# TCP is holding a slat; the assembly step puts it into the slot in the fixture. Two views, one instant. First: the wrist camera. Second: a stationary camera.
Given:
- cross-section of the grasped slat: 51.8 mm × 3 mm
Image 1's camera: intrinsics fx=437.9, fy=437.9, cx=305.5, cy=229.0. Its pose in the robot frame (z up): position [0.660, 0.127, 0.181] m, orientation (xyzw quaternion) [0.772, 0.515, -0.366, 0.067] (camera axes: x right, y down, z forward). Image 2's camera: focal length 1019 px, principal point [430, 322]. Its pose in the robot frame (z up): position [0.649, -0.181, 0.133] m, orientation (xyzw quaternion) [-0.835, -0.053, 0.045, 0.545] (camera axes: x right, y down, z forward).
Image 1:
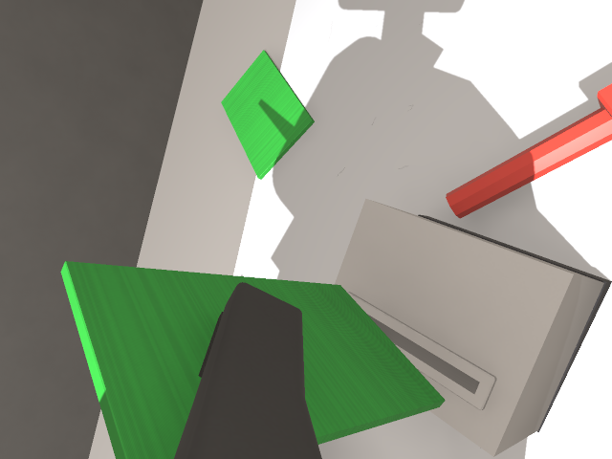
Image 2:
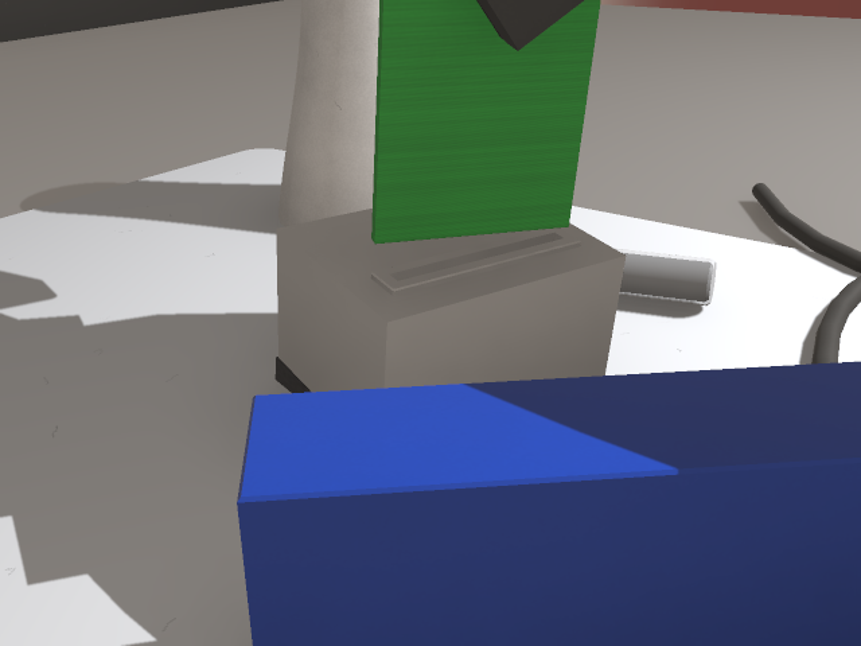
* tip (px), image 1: [384, 339]
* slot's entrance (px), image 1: [404, 343]
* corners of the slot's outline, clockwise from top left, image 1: [349, 303], [479, 382], [474, 394], [345, 313]
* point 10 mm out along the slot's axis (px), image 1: [387, 344]
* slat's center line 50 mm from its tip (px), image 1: [271, 346]
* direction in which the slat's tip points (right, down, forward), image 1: [0.69, 0.15, 0.71]
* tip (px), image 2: [472, 233]
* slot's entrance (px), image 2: [480, 255]
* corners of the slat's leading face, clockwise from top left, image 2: [371, 239], [564, 222], [568, 227], [374, 244]
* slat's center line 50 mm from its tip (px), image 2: [490, 32]
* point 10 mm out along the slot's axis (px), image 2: [484, 219]
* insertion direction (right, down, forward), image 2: [-0.06, 0.86, 0.50]
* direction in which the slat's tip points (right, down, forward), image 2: [-0.06, 0.86, 0.50]
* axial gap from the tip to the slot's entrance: 7.0 mm
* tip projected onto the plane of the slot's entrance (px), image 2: [470, 258]
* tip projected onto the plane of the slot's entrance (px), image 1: [396, 338]

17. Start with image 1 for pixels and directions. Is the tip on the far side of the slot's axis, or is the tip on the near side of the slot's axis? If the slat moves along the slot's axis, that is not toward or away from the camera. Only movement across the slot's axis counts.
far side

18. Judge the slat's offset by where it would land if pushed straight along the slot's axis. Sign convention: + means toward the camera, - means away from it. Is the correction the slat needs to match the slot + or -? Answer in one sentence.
The correction is +.

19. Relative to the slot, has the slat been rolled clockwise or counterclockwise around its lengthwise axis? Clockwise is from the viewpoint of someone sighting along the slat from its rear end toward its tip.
clockwise

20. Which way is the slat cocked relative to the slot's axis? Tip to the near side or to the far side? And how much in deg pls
0 degrees

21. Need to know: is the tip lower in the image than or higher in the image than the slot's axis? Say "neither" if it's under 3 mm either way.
neither

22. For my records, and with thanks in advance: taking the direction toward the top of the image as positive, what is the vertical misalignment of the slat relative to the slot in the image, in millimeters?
+1.7 mm

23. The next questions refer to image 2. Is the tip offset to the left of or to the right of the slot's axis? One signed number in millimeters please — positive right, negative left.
-2.5

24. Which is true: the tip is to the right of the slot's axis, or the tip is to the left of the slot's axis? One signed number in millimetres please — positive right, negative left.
-2.5
